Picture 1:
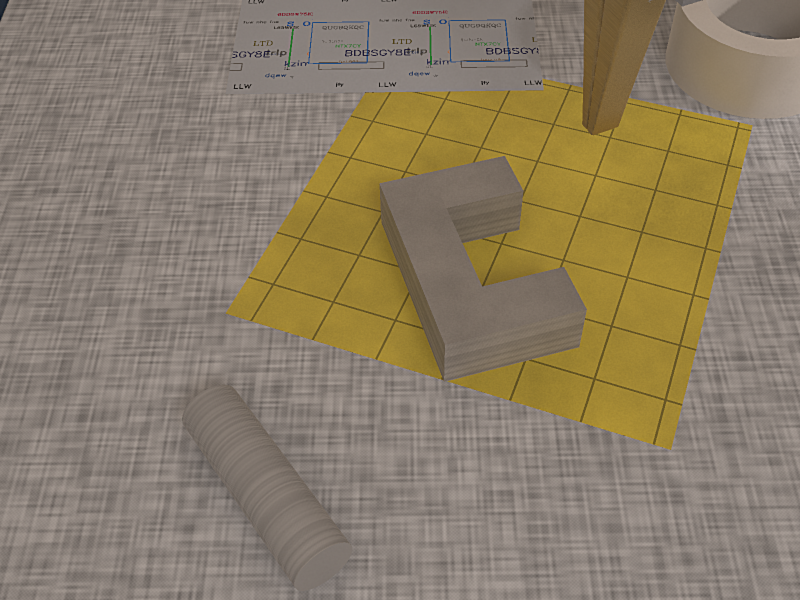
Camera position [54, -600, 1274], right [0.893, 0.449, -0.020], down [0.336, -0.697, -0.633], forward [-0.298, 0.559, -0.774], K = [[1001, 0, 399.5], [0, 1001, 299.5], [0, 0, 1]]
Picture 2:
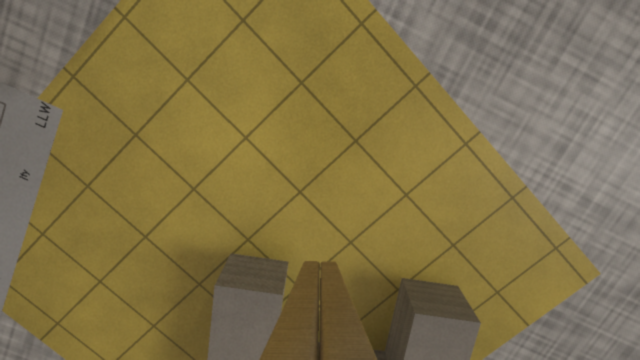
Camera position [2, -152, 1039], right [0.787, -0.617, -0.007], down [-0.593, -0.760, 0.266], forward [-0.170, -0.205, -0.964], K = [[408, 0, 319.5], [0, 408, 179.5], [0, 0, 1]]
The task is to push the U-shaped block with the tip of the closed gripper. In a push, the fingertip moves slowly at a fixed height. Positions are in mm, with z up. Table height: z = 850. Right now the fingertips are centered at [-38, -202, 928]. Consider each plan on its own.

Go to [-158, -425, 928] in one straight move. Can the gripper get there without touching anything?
Yes

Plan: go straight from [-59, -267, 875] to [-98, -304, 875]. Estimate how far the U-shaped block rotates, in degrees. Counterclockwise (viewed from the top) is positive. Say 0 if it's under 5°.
-28

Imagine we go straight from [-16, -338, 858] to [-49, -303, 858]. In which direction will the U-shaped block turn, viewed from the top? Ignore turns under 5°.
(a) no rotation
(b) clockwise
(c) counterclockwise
a

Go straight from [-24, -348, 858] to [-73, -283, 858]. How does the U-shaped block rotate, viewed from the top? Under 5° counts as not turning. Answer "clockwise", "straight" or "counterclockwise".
straight
